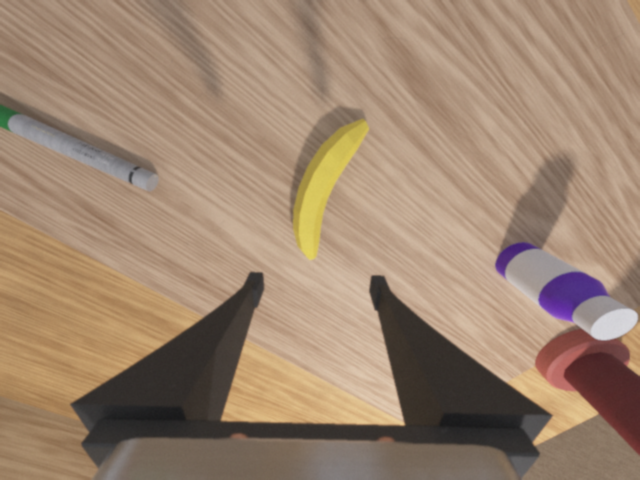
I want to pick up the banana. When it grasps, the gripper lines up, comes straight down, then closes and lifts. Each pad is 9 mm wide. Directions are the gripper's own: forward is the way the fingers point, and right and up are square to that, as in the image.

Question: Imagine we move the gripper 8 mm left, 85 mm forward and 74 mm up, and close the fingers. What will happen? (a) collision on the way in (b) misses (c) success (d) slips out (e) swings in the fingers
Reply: a
